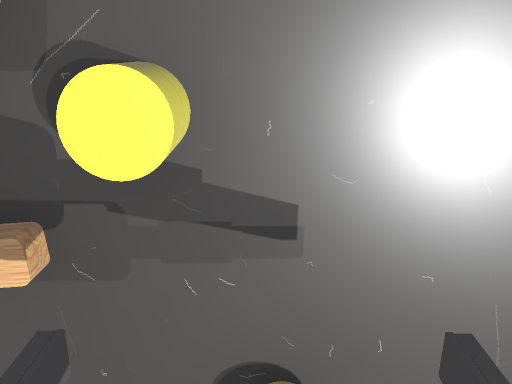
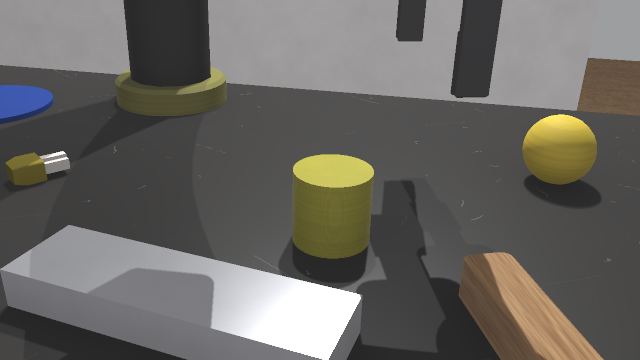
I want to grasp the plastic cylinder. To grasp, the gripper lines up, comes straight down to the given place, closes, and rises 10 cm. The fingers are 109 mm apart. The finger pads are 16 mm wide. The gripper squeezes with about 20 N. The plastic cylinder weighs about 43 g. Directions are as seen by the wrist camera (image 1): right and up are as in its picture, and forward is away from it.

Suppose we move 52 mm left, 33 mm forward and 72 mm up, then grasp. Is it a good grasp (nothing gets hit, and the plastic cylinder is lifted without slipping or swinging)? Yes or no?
Yes
